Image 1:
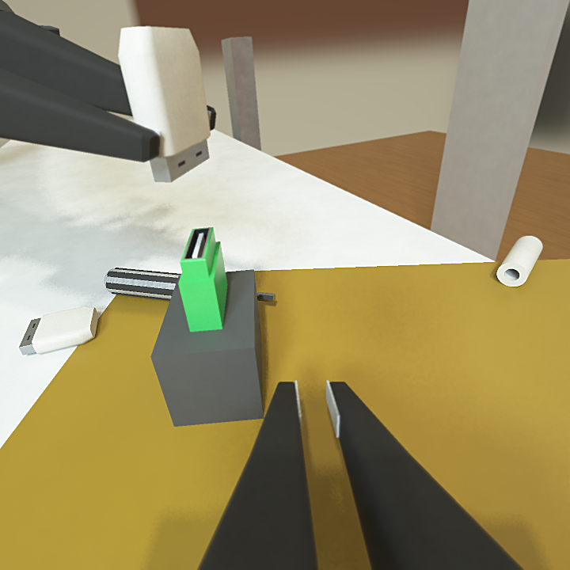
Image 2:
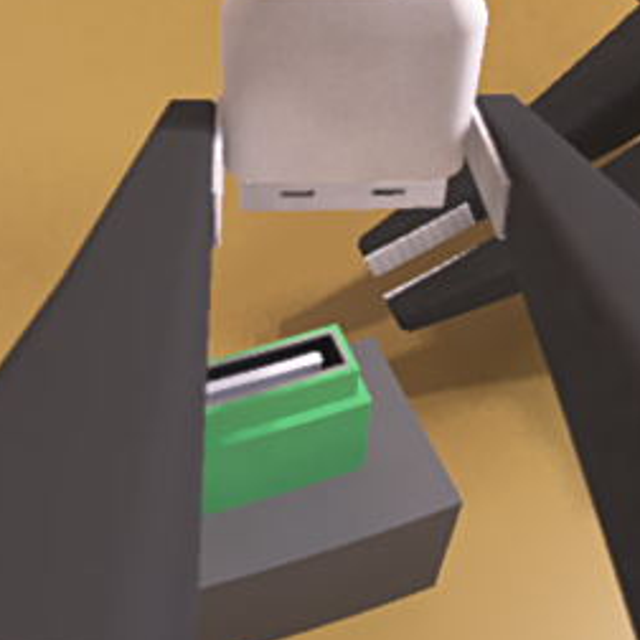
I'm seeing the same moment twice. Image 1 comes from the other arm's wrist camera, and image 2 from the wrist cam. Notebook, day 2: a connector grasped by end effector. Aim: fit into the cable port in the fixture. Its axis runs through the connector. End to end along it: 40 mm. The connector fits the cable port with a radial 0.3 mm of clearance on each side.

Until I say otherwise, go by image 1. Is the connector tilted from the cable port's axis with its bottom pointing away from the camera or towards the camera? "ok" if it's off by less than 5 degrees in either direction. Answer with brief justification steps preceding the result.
If it were straight, the connector would be seen about 77° from end-on
It's seen about 76° from end-on
Its top leans 77 - 76 = 1° towards the camera, so its bottom points away from the camera
Answer: ok

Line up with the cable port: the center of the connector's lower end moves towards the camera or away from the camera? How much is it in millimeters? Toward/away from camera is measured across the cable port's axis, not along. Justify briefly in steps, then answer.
Image 1: bottom at (184, 169), cable port at (197, 242)
Image 2: bottom at (340, 195), cable port at (252, 373)
Let g be the gap along the axis, d the offset away from image 1's camera, and s the offset to the right in image 1
s ≈ 0.5 mm
In image 1 it looks 25.8 mm out along the axis: 0.92 g + 0.4 d = 25.8
In image 2 it looks 13.5 mm across the axis (right is positive): -0.87 d - 0.49 s = 13.5
Solving: g = 34.9 mm, d = -15.8 mm
Answer: 15.8 mm away

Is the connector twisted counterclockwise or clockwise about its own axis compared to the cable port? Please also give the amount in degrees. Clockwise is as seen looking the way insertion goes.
18 degrees clockwise

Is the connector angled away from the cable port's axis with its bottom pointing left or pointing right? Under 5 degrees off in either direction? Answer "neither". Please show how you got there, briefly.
Bottom at (184, 169)
30 mm back along its center line: (165, 70)
If it were straight, that would be at (164, 70)
The difference has a component of 0.8 px right
At about 3.34 px/mm, that's 0.8 / 3.34 = 0.2 mm
Its top leans asin(0.2 / 30) = 0° that way
Answer: neither

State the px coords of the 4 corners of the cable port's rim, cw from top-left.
(194, 229), (209, 228), (201, 257), (184, 259)

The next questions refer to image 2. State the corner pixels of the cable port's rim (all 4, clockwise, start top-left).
(156, 380), (330, 332), (346, 363), (168, 414)

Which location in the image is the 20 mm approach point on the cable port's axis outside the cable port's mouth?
(250, 303)

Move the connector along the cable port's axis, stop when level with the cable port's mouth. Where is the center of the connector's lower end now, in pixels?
(331, 331)

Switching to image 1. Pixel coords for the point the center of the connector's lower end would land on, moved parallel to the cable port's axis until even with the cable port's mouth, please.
(202, 257)
